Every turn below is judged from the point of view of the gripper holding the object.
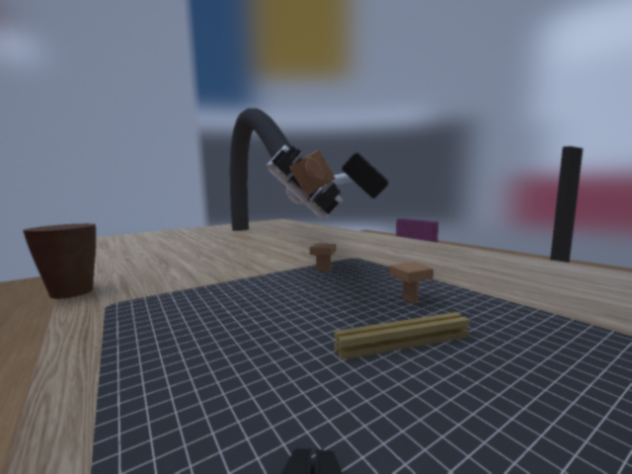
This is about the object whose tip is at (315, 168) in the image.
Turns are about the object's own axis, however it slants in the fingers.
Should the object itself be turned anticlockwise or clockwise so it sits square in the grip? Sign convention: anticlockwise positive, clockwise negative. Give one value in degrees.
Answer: -15.6
